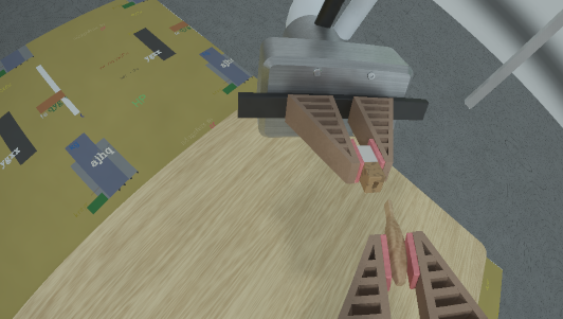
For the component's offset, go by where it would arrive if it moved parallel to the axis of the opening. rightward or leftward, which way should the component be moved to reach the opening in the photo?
leftward

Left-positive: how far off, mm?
-2.0 mm

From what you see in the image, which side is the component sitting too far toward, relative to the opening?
The right

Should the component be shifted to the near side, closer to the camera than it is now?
Yes

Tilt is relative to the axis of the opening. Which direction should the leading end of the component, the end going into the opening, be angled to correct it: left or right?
left
